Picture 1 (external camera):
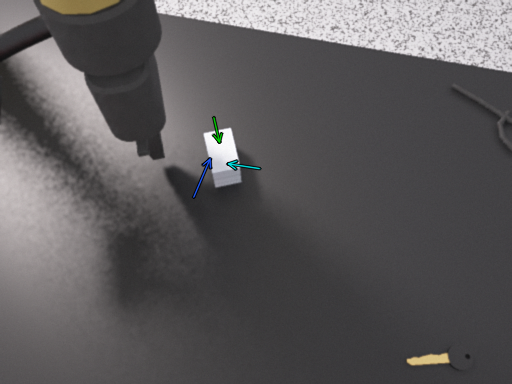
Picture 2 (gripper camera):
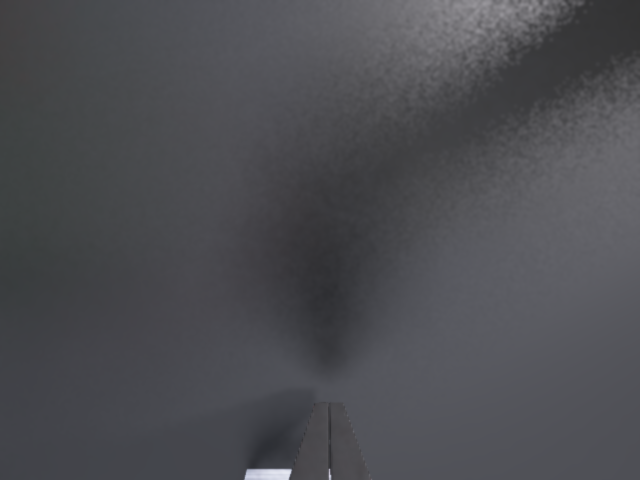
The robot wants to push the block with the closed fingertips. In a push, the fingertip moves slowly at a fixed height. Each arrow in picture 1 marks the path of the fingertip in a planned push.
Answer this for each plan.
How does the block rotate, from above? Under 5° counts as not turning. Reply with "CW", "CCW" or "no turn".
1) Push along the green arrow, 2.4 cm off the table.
no turn
